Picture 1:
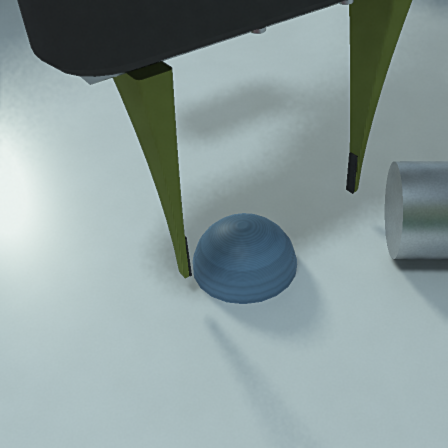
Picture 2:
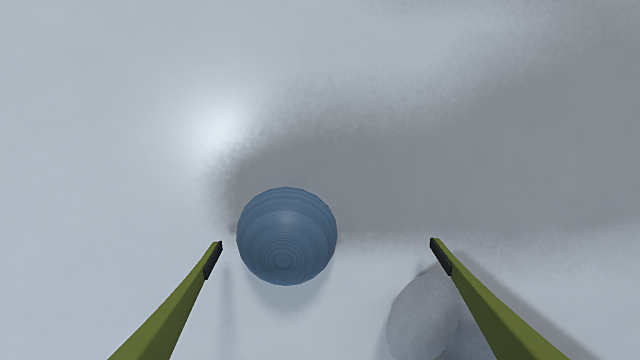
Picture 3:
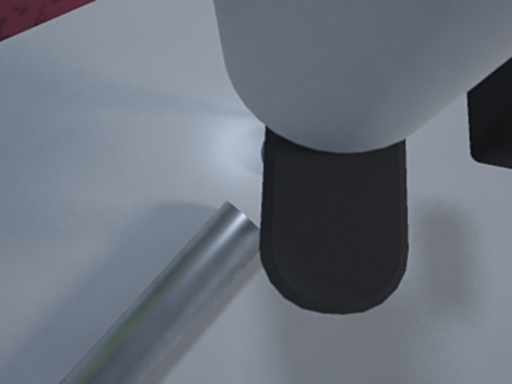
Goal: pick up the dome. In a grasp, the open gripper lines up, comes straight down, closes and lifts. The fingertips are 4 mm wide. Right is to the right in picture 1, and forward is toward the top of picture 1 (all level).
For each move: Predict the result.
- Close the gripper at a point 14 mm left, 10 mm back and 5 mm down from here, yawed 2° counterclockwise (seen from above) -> It's held firmly, and lifts cleanly.
